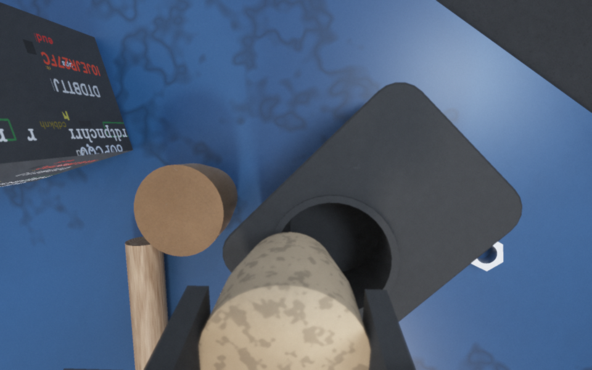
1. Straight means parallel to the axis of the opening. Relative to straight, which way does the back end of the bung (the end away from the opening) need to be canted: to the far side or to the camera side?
Camera side
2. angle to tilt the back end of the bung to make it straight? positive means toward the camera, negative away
+8°
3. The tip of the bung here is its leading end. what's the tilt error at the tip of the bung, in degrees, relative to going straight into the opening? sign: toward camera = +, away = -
+8°
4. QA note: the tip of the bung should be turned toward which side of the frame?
Right
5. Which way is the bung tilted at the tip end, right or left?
Left
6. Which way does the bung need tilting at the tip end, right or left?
Right
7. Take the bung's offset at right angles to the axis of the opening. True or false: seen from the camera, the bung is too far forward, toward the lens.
False
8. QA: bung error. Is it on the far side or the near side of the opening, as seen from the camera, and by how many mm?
Far side, 5.2 mm
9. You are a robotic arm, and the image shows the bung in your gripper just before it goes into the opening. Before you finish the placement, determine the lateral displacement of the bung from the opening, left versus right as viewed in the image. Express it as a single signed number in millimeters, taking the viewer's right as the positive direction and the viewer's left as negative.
-11.0 mm
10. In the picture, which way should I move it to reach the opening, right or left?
right
